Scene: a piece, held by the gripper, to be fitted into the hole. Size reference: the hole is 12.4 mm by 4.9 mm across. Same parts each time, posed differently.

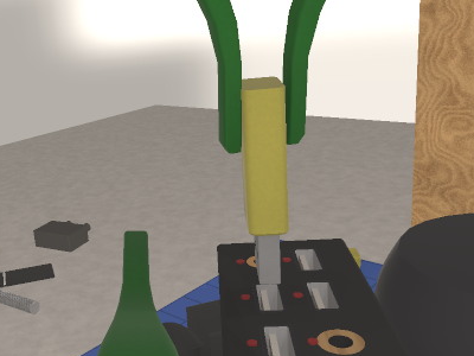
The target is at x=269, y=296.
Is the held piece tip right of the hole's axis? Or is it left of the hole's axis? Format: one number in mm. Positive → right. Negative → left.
-0.1
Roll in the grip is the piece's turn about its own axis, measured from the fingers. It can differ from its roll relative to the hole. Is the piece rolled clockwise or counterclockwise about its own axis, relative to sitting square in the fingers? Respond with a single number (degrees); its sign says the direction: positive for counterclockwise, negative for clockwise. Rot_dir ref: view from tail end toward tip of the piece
-19
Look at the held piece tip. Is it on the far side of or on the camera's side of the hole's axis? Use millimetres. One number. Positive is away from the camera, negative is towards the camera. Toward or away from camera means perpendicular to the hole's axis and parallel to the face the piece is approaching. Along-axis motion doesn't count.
0.1
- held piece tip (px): x=267, y=272
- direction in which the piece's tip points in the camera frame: [0.10, 0.95, 0.29]

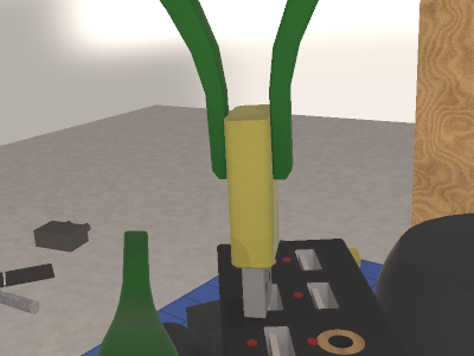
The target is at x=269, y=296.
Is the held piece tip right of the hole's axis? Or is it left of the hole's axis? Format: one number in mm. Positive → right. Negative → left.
-2.4
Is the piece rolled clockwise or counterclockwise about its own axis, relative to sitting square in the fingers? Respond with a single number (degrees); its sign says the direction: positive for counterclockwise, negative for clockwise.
0
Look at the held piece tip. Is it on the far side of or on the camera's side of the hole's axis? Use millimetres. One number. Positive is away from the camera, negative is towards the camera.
-5.7
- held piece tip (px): x=258, y=304
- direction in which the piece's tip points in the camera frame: [0.10, 0.95, 0.29]

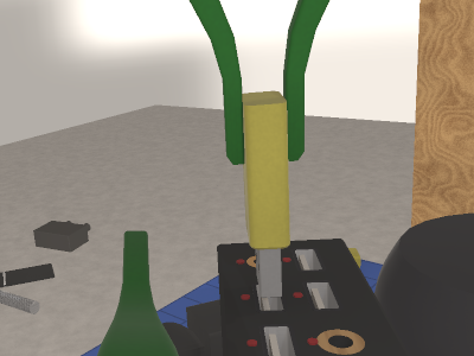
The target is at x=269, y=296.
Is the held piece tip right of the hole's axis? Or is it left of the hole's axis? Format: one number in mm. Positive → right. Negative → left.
0.0
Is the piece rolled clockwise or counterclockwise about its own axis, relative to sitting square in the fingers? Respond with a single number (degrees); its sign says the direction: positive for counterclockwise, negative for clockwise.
0
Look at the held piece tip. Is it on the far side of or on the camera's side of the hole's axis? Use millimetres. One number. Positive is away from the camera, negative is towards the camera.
0.0
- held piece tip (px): x=268, y=285
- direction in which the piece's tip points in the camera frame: [0.10, 0.95, 0.29]

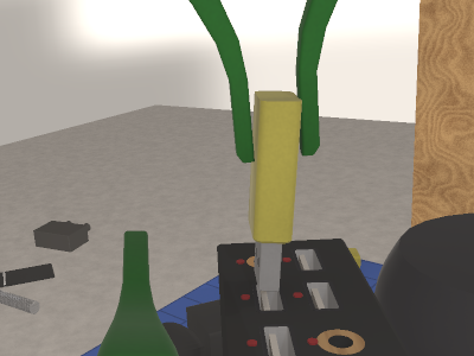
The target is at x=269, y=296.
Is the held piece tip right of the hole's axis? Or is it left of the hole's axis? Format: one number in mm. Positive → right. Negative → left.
-0.6
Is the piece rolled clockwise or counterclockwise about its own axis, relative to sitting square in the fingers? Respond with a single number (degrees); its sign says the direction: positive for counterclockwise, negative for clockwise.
0
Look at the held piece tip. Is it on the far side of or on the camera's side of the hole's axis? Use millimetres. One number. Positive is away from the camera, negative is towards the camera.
3.3
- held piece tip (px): x=265, y=280
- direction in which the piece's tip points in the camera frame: [0.00, 0.96, 0.28]

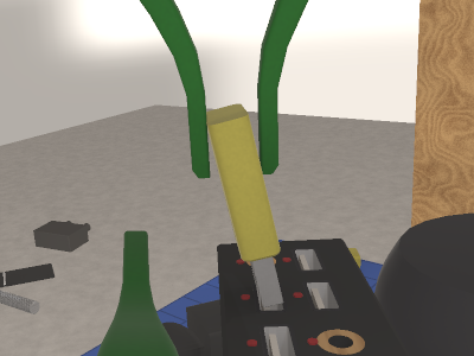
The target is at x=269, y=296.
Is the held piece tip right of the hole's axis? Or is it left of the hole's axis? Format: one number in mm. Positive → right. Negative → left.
0.0
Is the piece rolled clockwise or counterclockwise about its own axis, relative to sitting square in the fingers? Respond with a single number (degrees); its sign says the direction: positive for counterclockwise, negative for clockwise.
4
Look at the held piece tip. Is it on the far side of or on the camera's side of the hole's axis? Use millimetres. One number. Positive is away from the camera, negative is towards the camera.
-0.2
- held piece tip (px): x=269, y=293
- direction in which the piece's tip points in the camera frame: [0.27, 0.93, 0.26]

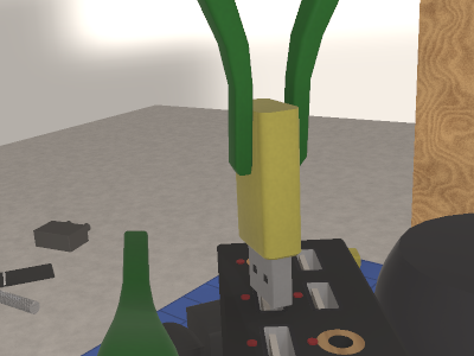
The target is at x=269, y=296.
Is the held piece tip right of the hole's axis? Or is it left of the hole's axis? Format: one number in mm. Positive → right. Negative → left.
0.3
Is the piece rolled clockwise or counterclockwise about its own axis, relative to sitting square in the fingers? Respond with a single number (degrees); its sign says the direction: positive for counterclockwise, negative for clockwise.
0
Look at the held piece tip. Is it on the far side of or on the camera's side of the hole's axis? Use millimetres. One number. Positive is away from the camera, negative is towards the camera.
-2.9
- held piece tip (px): x=270, y=295
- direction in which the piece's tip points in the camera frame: [0.10, 0.95, 0.29]

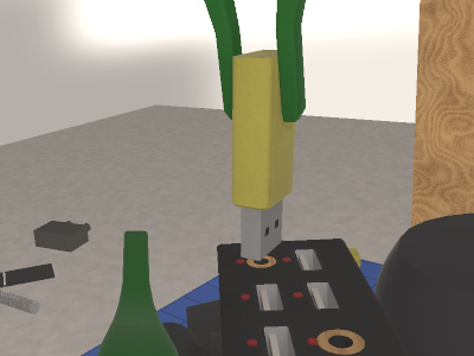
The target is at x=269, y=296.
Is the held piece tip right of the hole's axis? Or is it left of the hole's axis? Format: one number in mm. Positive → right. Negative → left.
-1.3
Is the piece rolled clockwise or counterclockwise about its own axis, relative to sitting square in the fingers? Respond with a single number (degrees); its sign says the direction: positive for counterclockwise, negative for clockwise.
0
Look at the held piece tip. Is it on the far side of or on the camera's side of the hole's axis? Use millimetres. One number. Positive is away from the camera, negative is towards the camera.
-0.8
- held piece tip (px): x=261, y=249
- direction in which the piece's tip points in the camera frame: [0.04, 0.95, 0.30]

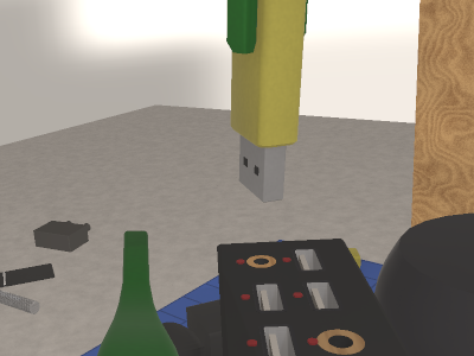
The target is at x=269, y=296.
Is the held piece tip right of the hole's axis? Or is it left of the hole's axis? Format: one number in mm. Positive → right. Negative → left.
-1.1
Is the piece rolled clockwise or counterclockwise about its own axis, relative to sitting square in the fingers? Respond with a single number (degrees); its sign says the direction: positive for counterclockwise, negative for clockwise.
-27
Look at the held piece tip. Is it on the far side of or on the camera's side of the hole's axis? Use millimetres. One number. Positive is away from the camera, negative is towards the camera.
-4.2
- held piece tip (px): x=260, y=190
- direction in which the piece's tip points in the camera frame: [0.04, 0.92, 0.38]
